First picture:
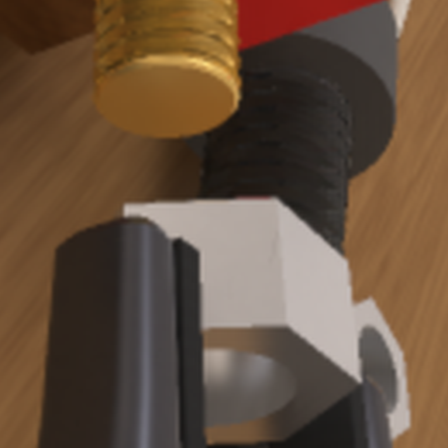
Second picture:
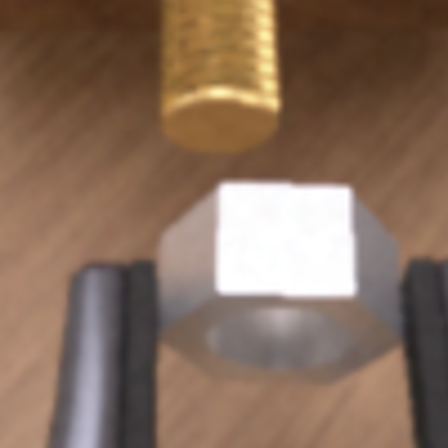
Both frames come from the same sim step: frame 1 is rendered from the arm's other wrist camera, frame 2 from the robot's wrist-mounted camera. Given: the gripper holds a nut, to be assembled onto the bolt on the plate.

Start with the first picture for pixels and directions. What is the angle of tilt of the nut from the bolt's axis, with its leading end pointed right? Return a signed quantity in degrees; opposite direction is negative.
-1.0

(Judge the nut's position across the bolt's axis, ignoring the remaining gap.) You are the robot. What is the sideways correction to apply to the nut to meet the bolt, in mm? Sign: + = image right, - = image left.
-2.7 mm

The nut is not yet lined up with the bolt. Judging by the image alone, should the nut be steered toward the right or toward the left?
Toward the left

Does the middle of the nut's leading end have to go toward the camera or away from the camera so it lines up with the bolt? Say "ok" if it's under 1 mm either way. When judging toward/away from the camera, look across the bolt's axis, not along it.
toward

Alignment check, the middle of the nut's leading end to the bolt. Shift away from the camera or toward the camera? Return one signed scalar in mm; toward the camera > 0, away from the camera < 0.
4.6

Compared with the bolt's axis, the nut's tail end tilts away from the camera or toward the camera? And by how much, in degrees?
toward, 3.3°

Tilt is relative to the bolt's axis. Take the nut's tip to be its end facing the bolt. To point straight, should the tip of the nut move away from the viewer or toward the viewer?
toward
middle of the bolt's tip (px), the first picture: (166, 102)
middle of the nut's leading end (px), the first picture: (203, 264)
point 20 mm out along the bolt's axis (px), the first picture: (168, 343)
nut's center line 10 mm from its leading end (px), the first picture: (208, 387)
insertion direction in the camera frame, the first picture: [0.00, -0.79, 0.62]
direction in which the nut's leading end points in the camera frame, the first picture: [-0.02, -0.75, 0.66]
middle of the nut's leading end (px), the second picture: (279, 236)
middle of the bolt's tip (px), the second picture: (220, 126)
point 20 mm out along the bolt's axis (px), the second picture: (224, 321)
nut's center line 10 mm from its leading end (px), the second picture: (280, 338)
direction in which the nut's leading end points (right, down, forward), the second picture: [0.02, -0.76, 0.65]
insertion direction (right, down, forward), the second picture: [-0.02, -0.79, 0.61]
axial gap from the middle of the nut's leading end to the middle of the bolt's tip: 11.7 mm
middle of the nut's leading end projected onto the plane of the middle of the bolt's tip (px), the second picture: (274, 126)
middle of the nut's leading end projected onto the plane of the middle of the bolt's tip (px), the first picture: (200, 132)

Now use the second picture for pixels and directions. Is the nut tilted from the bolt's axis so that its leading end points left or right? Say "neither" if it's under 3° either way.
neither
